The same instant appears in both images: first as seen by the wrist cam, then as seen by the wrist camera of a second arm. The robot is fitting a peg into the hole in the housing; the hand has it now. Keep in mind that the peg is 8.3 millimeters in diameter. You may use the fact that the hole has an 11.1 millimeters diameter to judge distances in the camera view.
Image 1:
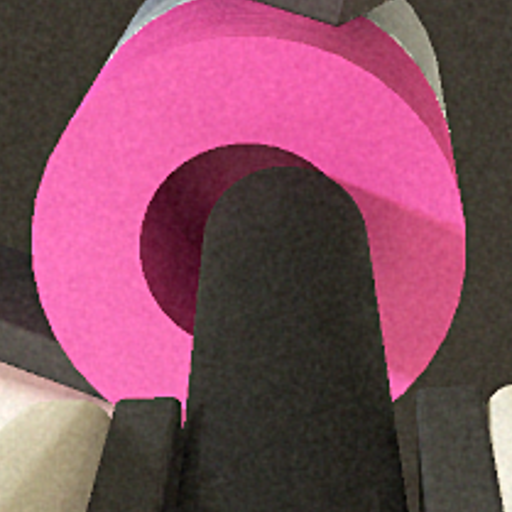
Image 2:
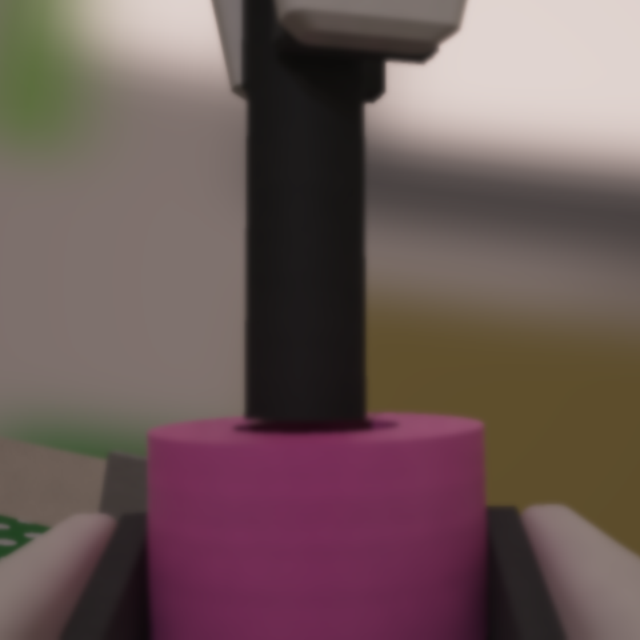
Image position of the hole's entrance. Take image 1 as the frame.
(248, 248)
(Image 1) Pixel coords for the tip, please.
(285, 244)
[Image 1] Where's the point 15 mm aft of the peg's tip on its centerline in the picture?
(288, 368)
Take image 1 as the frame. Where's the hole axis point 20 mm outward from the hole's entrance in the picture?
(217, 410)
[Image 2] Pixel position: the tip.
(305, 418)
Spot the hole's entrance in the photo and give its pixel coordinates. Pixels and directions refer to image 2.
(316, 425)
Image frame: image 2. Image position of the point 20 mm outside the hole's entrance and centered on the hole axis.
(310, 126)
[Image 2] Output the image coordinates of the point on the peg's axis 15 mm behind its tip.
(305, 201)
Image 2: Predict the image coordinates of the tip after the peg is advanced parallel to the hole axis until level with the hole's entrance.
(305, 423)
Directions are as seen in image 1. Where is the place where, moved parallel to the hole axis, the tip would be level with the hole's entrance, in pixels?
(285, 242)
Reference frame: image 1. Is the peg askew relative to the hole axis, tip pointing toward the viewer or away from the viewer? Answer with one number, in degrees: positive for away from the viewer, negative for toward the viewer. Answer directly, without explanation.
-1
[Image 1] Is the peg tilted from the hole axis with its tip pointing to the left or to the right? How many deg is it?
3° left
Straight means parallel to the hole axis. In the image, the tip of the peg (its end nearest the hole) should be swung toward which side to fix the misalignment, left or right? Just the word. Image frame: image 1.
right
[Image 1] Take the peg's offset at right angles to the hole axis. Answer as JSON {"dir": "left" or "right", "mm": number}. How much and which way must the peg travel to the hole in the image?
{"dir": "left", "mm": 1.8}
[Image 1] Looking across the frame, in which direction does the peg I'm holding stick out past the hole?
To the right.
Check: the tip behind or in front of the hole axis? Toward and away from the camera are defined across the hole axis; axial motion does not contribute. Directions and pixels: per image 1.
In front
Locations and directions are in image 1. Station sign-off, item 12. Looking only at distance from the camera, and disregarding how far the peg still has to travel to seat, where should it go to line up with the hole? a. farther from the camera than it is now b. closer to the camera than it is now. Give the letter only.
a
